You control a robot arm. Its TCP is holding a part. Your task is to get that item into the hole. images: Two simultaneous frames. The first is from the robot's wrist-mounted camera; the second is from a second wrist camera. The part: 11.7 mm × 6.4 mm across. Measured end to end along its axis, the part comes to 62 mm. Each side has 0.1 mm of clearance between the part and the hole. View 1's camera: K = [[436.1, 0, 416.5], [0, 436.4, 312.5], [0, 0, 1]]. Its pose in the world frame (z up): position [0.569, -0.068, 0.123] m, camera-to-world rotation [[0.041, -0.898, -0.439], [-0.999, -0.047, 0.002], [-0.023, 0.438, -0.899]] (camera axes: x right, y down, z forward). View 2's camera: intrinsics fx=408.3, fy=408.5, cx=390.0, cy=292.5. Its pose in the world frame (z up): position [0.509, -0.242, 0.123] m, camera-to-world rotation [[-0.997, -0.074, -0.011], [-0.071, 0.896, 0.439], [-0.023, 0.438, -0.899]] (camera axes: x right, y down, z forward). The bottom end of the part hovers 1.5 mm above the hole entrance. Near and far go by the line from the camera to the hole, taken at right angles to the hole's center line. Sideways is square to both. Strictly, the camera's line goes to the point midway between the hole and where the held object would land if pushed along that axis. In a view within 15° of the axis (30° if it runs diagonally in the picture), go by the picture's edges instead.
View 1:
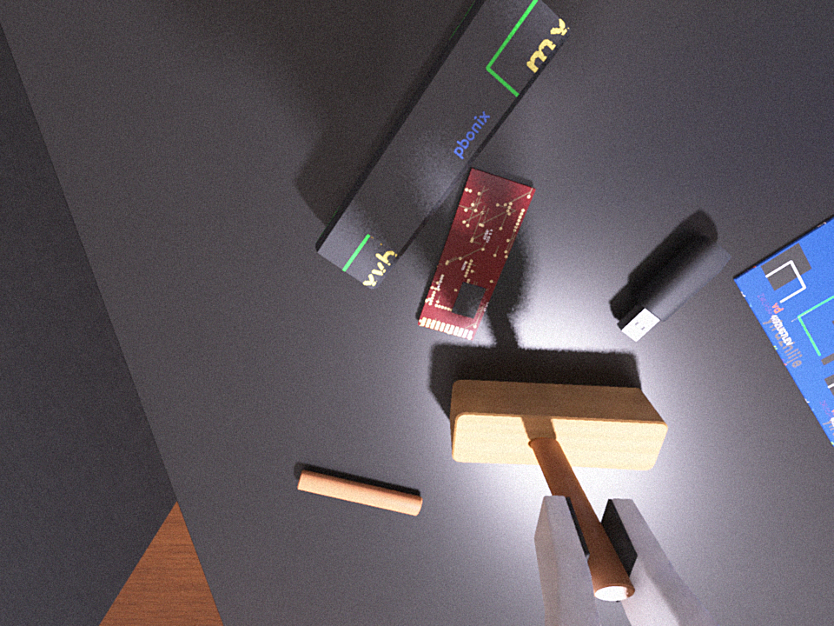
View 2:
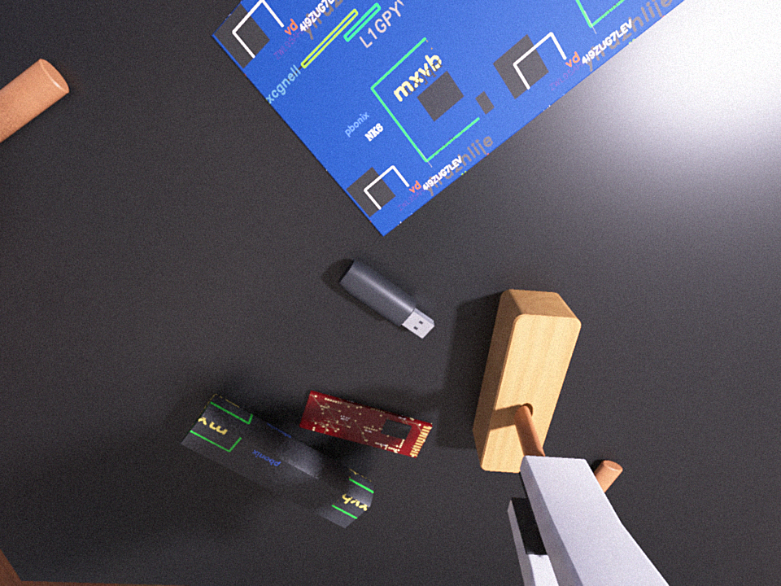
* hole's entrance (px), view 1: (542, 444)
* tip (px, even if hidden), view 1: (544, 443)
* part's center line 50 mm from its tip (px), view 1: (596, 553)
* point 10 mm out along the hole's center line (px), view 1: (548, 462)
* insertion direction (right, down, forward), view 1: [0.02, -0.44, 0.90]
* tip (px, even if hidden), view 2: (521, 416)
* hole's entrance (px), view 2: (524, 414)
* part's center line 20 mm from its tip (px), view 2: (532, 450)
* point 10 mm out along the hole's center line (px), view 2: (531, 431)
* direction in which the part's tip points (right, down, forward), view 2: [0.09, -0.38, 0.92]
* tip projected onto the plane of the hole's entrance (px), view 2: (520, 413)
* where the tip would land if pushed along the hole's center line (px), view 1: (543, 440)

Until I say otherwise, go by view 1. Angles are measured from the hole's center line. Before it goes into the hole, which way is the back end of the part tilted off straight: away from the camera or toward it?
The back end is tilted 2° toward the camera.

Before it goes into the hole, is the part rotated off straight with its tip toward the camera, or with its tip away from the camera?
It's rotated with its tip away from the camera.

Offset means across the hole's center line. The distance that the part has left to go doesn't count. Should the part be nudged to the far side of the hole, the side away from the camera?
Yes

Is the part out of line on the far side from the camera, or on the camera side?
On the camera side, 1.6 mm.

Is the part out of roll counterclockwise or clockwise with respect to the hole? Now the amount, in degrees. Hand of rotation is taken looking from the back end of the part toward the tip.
0°

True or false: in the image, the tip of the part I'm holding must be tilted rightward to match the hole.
True
